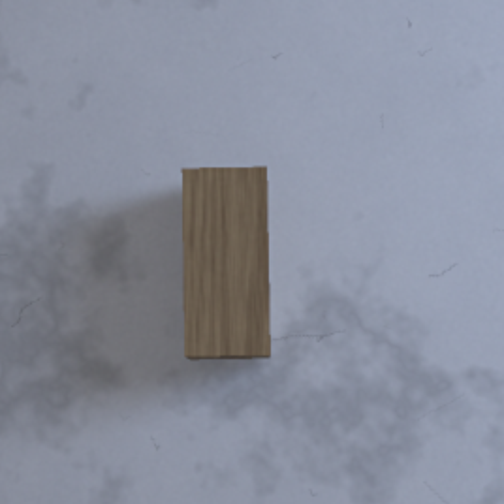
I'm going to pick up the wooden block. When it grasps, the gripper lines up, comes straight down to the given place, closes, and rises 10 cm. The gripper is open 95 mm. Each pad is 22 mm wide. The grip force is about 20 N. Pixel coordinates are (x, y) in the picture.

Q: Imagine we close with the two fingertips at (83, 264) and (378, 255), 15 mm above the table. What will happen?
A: It's held firmly, and lifts cleanly.
